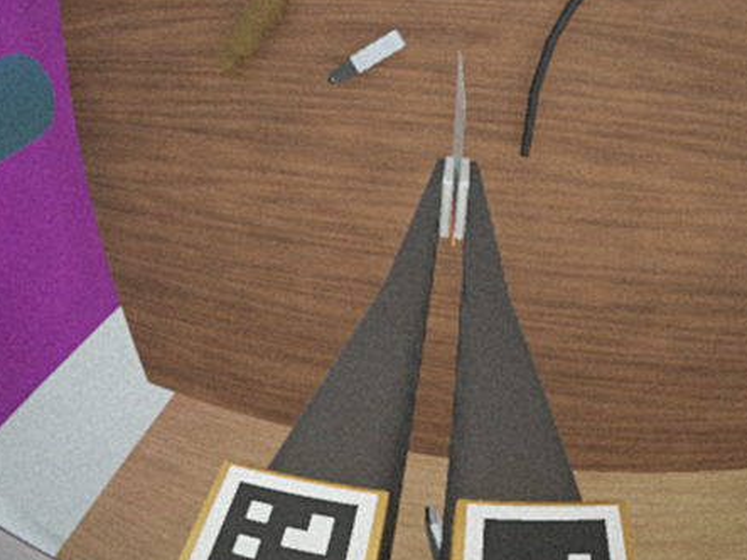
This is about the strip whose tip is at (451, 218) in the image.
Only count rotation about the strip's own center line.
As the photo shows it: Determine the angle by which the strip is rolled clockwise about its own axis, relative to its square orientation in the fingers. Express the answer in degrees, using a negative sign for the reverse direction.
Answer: -6
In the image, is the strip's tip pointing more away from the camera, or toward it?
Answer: away
